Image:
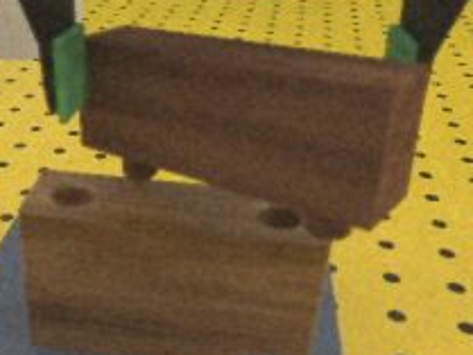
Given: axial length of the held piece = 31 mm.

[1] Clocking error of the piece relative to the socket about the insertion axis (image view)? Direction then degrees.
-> CW 30 deg

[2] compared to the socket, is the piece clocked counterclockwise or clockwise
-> clockwise

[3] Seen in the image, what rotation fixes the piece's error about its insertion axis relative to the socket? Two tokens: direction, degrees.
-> anticlockwise 30

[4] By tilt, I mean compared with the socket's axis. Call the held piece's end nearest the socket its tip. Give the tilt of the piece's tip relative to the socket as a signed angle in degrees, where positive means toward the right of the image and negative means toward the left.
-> +3°

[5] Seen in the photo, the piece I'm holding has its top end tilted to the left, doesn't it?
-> Yes

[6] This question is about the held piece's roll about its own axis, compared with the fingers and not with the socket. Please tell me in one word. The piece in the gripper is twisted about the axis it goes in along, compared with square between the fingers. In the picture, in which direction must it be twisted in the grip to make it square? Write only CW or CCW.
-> CCW

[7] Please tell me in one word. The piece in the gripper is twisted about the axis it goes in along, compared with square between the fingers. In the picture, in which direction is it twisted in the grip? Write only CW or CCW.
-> CW

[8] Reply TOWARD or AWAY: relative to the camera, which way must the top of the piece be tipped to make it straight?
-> TOWARD

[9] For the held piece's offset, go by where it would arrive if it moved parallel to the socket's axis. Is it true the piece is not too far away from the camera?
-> Yes

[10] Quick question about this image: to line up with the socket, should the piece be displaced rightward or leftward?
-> It should be displaced leftward.

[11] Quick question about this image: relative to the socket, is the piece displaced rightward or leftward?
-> It's displaced rightward.

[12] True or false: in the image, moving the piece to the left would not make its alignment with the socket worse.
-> True
